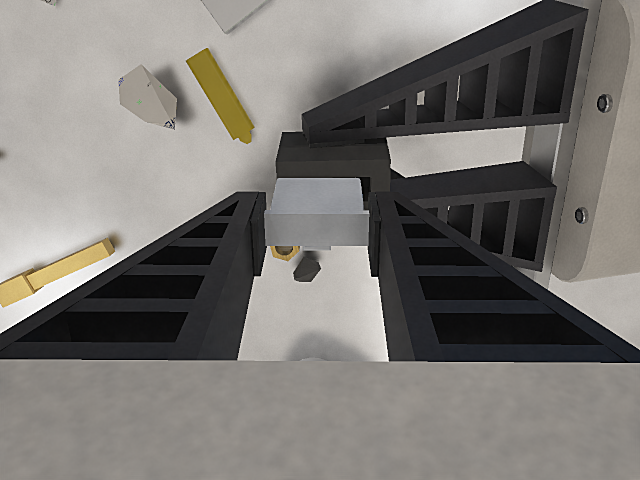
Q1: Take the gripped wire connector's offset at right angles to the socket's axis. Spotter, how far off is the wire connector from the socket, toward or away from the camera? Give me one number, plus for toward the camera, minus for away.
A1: +6.6 mm

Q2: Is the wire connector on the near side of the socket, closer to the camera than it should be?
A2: Yes

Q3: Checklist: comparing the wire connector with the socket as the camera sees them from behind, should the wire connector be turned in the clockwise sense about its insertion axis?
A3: No

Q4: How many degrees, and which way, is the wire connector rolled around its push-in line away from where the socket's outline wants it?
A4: 2° clockwise.

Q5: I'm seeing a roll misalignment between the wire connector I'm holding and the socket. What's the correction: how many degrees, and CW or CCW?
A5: 2° CCW

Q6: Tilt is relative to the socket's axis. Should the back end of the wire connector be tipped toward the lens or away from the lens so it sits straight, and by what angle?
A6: Away from the lens, 5°

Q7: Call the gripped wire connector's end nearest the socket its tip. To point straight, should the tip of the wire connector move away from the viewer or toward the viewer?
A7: toward

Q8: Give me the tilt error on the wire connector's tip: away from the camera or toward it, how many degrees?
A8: Away from the camera, 5°

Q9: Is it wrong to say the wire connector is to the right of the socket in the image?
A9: Yes

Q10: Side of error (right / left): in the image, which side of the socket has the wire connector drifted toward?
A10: Left
